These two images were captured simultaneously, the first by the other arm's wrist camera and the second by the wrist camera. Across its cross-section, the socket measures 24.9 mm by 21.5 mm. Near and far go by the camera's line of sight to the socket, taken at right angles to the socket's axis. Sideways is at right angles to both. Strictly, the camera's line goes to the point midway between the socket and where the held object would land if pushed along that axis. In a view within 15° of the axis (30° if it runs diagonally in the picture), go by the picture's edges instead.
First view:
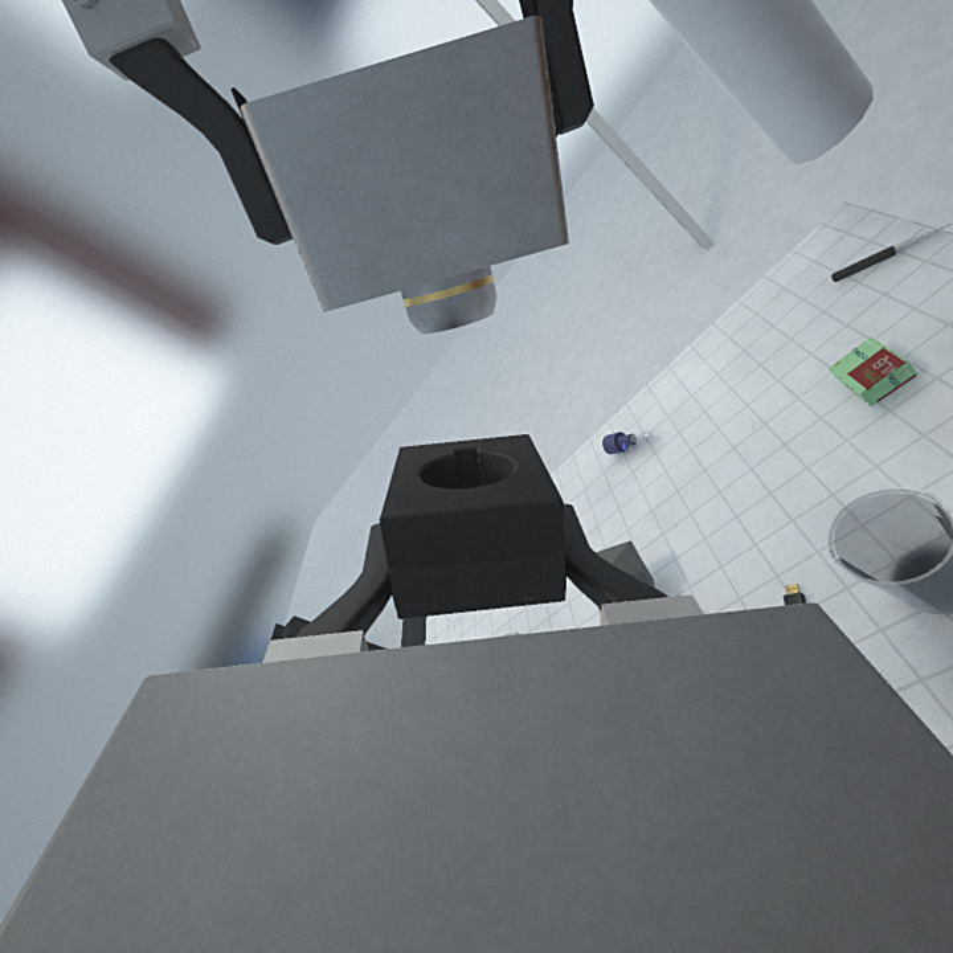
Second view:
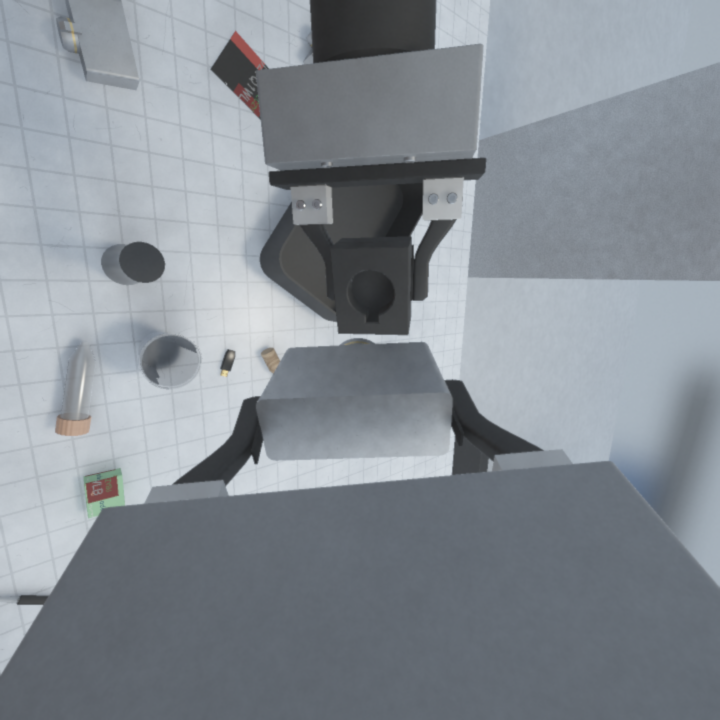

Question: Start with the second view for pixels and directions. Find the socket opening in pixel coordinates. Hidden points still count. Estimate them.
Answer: (370,293)
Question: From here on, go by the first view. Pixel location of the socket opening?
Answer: (467,468)
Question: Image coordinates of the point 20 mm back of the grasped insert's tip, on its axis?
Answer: (432,230)
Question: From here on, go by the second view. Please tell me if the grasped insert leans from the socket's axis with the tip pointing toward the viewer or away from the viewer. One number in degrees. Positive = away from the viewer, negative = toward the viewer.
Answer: 6
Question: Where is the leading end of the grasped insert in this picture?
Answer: (358,358)
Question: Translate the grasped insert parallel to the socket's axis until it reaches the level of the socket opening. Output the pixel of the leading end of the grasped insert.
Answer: (369,328)
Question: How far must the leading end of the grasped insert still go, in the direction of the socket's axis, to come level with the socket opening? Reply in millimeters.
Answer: 30 mm
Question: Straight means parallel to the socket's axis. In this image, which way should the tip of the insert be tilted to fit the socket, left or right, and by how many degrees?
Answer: Right, 8 degrees
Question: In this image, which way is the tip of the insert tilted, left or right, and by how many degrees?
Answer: Left, 8 degrees
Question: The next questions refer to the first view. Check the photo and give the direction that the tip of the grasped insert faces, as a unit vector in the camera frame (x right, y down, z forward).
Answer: [0.25, 0.88, 0.41]
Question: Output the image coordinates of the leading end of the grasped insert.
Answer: (456,322)
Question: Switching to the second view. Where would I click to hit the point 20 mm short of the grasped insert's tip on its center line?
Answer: (357,382)
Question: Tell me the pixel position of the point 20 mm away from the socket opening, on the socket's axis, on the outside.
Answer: (363,309)
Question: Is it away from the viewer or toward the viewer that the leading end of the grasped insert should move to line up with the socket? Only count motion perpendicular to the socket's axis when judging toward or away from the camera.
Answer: Toward
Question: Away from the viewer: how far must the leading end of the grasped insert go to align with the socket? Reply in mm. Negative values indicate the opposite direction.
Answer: -16
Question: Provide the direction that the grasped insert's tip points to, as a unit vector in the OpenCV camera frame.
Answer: [0.02, -0.45, 0.89]
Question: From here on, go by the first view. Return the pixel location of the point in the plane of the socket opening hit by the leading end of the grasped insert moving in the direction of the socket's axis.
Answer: (468,443)
